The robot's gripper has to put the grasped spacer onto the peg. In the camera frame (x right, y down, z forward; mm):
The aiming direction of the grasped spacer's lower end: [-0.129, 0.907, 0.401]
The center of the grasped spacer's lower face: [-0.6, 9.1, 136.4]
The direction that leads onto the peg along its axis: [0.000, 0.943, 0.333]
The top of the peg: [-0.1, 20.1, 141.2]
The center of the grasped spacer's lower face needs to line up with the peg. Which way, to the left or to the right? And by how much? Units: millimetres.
0.6 mm right
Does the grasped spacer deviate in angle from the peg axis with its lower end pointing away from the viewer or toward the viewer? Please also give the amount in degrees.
4.4° away
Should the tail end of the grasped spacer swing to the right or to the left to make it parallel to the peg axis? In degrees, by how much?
7.4° left
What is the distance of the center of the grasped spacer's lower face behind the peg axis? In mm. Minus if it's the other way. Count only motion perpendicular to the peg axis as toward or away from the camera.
-0.9
